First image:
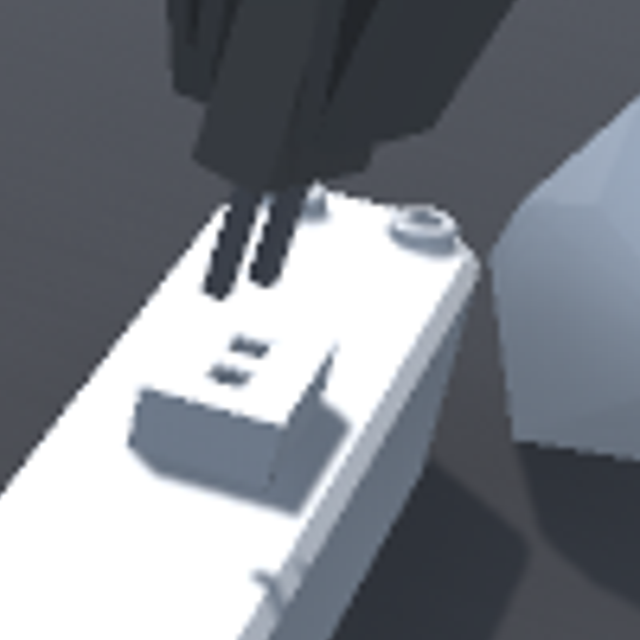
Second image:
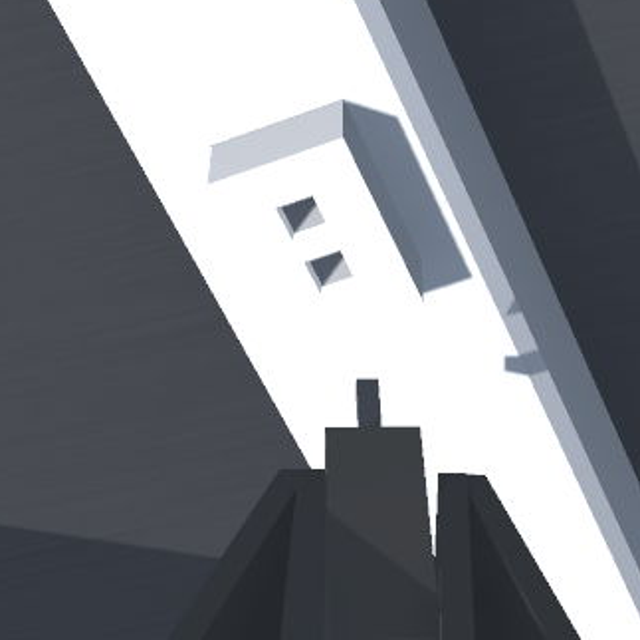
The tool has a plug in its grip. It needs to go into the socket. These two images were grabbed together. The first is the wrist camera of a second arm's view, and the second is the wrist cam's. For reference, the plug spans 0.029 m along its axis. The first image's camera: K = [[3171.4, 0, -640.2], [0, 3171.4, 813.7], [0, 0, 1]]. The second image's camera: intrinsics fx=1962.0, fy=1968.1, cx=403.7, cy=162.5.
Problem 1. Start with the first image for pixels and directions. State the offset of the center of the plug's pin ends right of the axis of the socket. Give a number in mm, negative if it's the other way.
-1.3

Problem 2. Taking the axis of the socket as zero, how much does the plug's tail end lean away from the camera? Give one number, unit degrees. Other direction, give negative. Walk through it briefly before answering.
Tip at (238, 287)
10 mm back along its center line: (284, 149)
If it were straight, that would be at (271, 151)
The difference has a component of 4.1 px away from the camera
At about 6.17 px/mm, that's 4.1 / 6.17 = 0.7 mm
Its tail end leans asin(0.7 / 10) = 4° that way, so its tip points towards the camera
Answer: +4

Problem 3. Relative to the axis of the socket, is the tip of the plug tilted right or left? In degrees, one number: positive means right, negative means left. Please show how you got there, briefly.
Tip at (238, 287)
10 mm back along its center line: (284, 149)
If it were straight, that would be at (271, 151)
The difference has a component of 12.1 px right
At about 15.64 px/mm, that's 12.1 / 15.64 = 0.8 mm
Its tail end leans asin(0.8 / 10) = 5° that way, so its tip points left
Answer: -5

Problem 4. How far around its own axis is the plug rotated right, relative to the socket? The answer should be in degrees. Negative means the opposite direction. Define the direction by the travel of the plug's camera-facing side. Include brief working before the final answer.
Across its tip, its midline runs from (230, 283) to (247, 292)
Matched to the socket, that would run from (228, 284) to (249, 291)
So it's rolled about 23° left
Answer: -23

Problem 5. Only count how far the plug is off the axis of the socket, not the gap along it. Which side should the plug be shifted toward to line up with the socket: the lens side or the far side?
the far side

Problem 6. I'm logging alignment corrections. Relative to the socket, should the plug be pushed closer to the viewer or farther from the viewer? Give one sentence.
It should be pushed farther from the viewer.

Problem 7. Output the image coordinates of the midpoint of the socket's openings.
(241, 360)

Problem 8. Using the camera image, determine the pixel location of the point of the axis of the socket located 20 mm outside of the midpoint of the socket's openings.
(304, 98)

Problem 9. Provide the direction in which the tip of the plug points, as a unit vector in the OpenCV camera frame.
[-0.14, 0.81, 0.56]

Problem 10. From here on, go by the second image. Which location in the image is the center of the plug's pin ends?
(366, 418)

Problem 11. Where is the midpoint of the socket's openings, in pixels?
(317, 244)

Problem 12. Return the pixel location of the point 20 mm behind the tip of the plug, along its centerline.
(378, 610)

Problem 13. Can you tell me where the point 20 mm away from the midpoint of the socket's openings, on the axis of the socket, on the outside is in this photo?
(312, 431)

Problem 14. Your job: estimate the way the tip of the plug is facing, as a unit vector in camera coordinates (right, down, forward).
[-0.05, -0.46, 0.89]

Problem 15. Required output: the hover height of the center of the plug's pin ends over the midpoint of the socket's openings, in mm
9.6 mm

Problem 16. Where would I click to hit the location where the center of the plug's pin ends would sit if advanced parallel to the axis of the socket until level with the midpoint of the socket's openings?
(365, 332)

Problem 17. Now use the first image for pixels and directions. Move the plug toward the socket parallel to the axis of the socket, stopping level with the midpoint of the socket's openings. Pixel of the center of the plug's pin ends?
(209, 411)
